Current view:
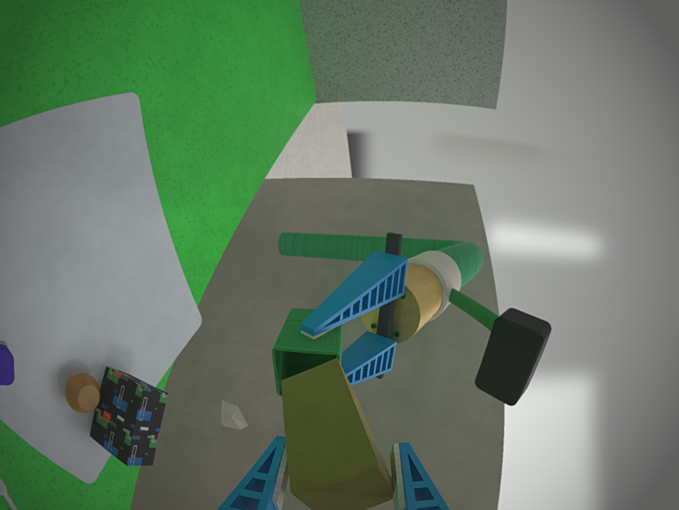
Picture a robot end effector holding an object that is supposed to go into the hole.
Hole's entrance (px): (306, 376)
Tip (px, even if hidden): (320, 389)
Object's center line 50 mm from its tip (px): (341, 466)
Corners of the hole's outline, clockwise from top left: (274, 350), (336, 355), (335, 399), (279, 394)
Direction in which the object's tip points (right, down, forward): [-0.20, -0.22, 0.96]
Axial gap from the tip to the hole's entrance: 8.4 mm
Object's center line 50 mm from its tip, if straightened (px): (306, 471)
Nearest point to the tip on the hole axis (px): (303, 386)
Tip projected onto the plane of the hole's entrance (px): (322, 378)
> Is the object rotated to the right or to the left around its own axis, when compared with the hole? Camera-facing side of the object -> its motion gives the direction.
Left
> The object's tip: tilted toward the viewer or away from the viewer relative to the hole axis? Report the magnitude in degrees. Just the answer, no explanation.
Away, 6°
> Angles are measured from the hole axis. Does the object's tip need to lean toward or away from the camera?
It needs to lean toward the camera.
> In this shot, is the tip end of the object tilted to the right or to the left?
It's tilted to the left.
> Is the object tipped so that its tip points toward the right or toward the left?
Its tip points toward the left.
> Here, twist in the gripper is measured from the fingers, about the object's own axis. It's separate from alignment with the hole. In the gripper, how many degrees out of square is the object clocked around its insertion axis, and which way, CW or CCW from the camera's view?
23° CCW
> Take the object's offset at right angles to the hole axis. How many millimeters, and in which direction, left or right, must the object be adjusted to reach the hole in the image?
8.7 mm, left
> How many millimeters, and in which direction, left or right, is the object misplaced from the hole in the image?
8.7 mm, right
